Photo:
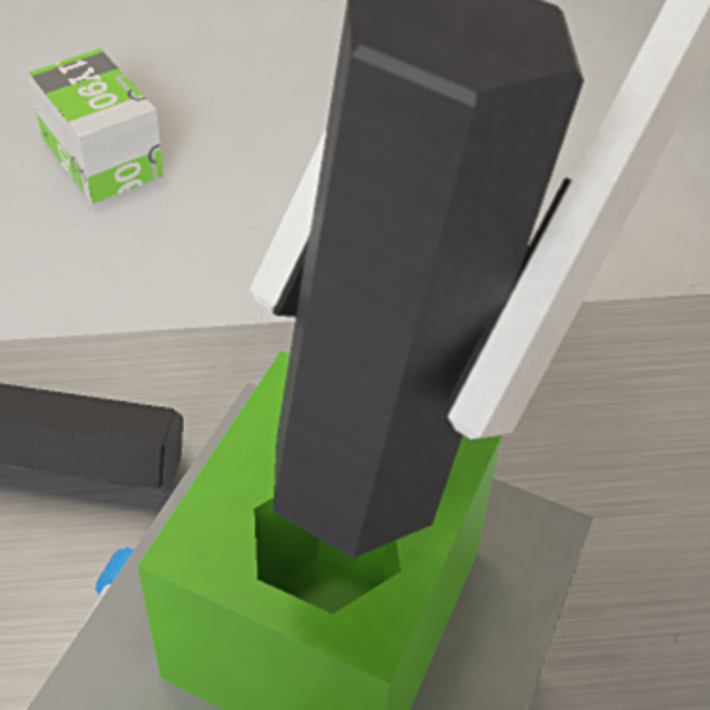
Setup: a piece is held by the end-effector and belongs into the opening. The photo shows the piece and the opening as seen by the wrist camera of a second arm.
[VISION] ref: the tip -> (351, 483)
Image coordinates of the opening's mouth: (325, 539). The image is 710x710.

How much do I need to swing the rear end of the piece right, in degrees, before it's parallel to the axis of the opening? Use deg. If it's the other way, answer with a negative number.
-7

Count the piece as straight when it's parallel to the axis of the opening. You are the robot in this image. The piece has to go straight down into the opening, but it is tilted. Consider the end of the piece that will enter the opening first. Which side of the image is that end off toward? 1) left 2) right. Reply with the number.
1

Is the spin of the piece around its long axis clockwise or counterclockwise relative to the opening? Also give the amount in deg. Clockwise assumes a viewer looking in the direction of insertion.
clockwise, 5°

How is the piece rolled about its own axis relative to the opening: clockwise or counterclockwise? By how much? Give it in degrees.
clockwise, 5°
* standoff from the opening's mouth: 24 mm

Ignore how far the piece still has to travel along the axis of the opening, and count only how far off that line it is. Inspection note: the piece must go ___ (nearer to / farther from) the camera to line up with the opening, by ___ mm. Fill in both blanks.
Farther from, 5 mm

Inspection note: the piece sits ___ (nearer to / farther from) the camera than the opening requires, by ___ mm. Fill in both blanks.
Nearer to, 5 mm

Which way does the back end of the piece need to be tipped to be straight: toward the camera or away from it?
The back end needs to be tipped toward the camera.
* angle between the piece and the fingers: 36°
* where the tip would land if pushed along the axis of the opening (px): (346, 566)
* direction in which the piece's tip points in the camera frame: [-0.11, 0.73, 0.68]
